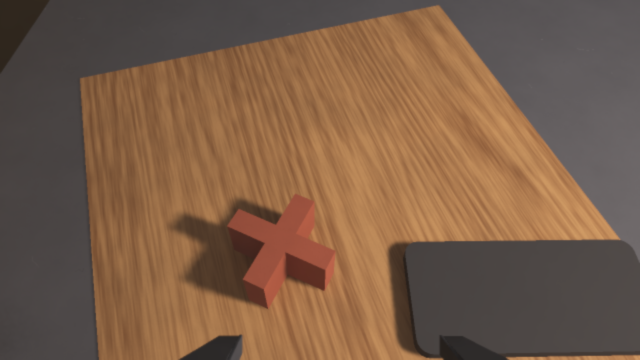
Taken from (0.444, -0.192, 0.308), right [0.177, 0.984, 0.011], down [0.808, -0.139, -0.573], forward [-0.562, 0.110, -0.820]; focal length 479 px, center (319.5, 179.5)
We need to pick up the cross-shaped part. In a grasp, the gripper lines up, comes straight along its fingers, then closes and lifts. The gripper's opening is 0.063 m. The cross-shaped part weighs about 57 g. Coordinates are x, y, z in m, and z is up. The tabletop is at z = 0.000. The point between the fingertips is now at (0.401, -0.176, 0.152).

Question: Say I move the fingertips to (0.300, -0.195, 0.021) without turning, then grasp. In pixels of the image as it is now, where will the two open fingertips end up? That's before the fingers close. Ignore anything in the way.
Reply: (223, 253) and (319, 253)

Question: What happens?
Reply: A finger hits the cross-shaped part on the way in.

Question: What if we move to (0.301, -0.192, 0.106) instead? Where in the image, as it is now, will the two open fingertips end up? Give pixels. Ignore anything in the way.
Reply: (204, 180) and (327, 181)

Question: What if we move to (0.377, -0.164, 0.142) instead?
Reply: (271, 280) and (441, 280)

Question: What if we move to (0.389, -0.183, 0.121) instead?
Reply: (230, 338) and (394, 338)

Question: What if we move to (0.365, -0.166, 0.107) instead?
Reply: (269, 288) and (411, 288)
